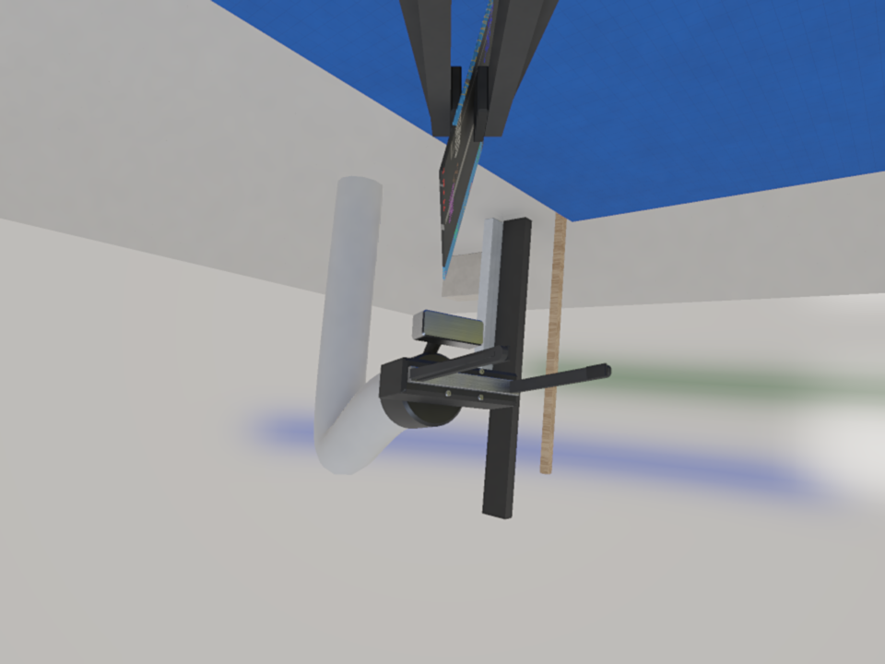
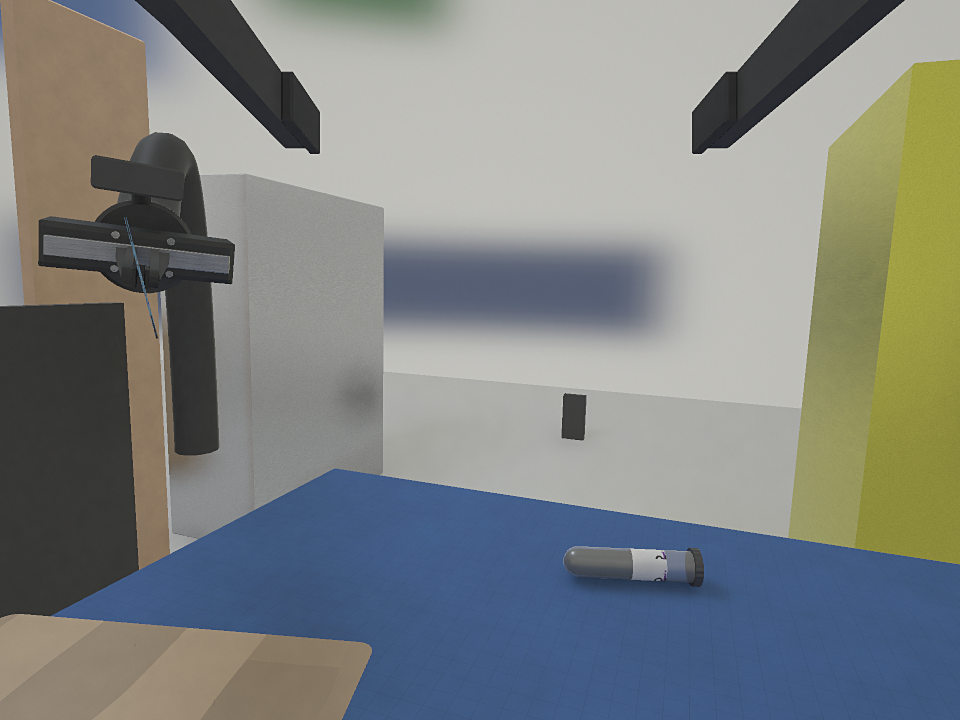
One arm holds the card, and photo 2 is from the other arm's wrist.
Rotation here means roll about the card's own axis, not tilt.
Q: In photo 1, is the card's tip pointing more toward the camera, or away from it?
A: away

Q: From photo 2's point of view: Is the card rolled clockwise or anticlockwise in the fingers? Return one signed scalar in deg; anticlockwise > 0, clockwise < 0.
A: +15

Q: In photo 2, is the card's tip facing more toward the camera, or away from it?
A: toward
